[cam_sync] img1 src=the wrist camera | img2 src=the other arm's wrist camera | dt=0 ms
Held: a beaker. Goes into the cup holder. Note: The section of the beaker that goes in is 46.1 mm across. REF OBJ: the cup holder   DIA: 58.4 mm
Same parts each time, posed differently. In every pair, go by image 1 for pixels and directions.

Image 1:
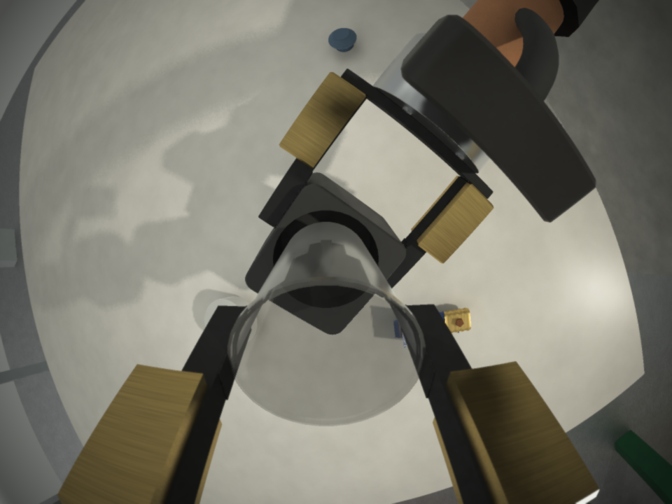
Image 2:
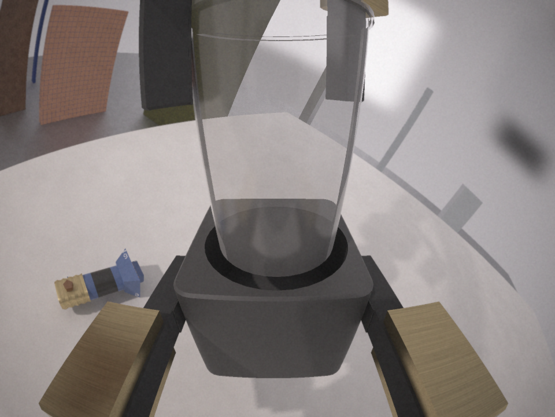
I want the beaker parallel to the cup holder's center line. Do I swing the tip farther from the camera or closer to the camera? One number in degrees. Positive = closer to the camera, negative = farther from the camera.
0
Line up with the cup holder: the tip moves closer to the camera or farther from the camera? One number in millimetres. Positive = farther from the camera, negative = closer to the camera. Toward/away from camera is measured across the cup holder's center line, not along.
0.0
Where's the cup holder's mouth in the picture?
(325,262)
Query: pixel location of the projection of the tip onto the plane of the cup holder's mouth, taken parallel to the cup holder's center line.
(325,262)

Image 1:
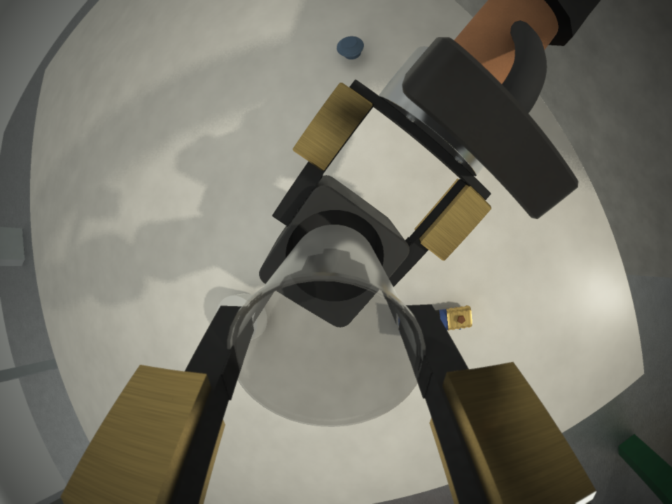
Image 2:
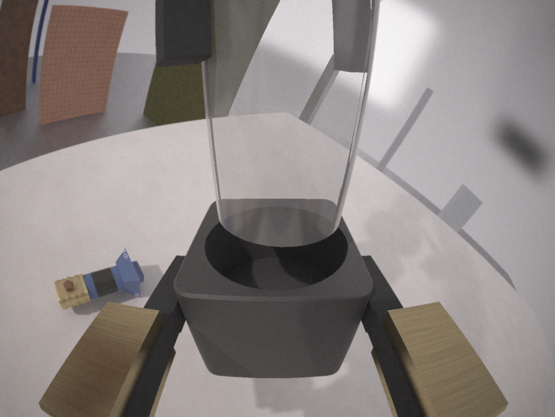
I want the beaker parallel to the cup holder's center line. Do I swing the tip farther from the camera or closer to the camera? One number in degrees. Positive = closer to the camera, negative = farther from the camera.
1
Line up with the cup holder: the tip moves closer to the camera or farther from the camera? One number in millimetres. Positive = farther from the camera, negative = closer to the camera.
1.0
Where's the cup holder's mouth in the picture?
(334,258)
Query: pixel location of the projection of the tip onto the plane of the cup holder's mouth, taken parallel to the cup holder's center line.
(333,256)
